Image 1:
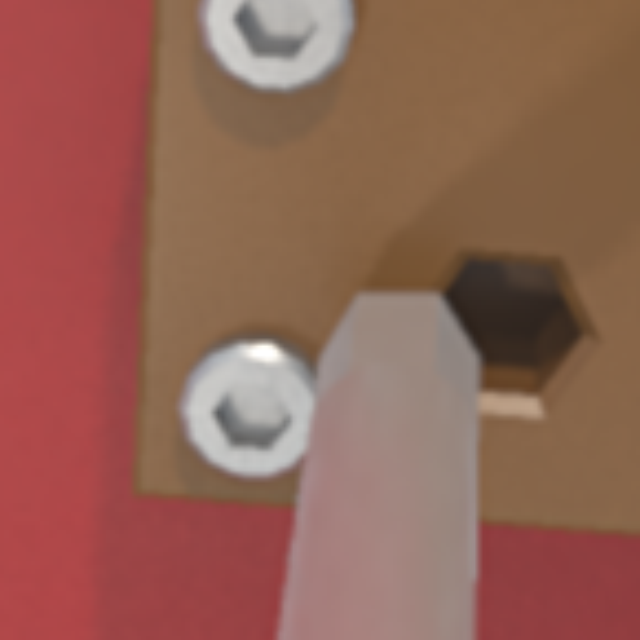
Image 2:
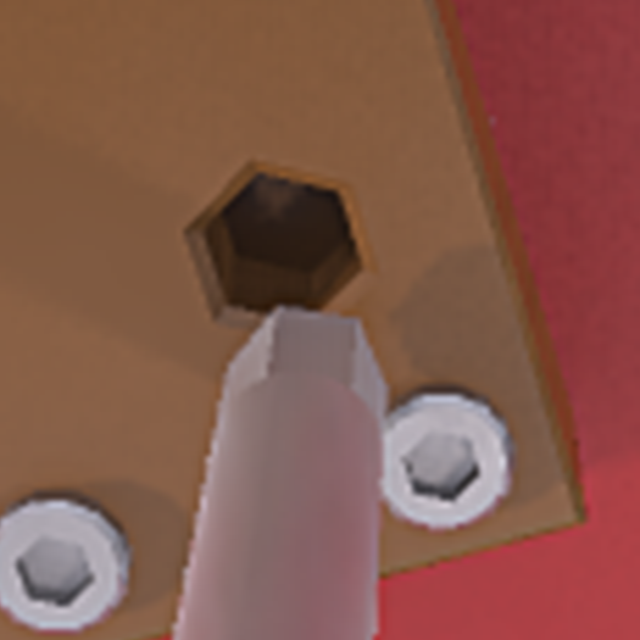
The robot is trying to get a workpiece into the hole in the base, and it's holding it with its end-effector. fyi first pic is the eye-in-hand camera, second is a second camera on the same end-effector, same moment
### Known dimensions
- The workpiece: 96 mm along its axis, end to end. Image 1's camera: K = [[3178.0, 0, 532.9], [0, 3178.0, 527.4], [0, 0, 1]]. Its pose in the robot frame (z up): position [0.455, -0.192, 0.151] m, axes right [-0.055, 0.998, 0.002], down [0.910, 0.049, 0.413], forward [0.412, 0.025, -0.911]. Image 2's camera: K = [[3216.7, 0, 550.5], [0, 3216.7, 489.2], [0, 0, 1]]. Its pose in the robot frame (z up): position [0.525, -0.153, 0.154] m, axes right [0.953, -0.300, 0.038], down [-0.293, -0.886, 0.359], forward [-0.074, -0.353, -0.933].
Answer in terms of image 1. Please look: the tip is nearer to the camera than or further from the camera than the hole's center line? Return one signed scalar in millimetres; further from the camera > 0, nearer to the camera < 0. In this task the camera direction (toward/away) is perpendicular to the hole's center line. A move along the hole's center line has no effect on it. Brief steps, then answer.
Image 1: tip at [399, 354], hole at [503, 334]
Image 2: tip at [308, 374], hole at [282, 253]
Let g be the gap along the axis, d the offset away from image 1's camera, and s the offset to the right in image 1
s ≈ -4.6 mm
In image 1 it looks 1.0 mm out along the axis: 0.36 g + 0.93 d + 0.04 s = 1.0
In image 2 it looks 5.1 mm out along the axis: 0.29 g - 0.42 d - 0.86 s = 5.1
Solving: g = 3.7 mm, d = -0.2 mm
Answer: -0.2
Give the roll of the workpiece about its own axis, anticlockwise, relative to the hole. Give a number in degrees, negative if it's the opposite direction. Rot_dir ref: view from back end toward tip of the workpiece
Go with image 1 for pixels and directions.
5
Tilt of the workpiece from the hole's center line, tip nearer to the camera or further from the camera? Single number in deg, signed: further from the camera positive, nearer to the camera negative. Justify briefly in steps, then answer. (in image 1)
If it were straight, the workpiece would be seen about 21° from end-on
It's seen about 21° from end-on
Its back end leans 21 - 21 = 0°
Answer: 0
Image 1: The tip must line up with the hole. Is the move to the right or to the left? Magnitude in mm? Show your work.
Tip at [399, 354], hole at [503, 334]
Gap along the axis ≈ 3.8 mm
Pushed straight in, it lands at [402, 324]
Its miss has a component of 100.8 px to the left
Scale that way ≈ 22.03 px/mm
Offset = 100.8 / 22.03 = 4.6 mm
Answer: right, 4.6 mm
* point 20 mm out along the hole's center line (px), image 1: [499, 513]
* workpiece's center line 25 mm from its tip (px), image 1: [380, 595]
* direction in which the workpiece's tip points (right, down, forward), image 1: [-0.01, -0.41, 0.91]
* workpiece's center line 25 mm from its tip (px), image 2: [280, 592]
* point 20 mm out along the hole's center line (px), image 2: [261, 402]
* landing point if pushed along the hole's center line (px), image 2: [311, 347]
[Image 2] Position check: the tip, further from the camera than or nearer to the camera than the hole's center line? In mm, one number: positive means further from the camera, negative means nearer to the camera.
4.2
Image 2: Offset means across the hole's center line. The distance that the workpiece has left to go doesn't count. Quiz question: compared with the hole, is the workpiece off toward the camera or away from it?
Away from it
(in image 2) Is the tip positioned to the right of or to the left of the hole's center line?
right
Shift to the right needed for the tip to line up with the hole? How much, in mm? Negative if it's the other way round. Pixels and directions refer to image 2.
-1.8
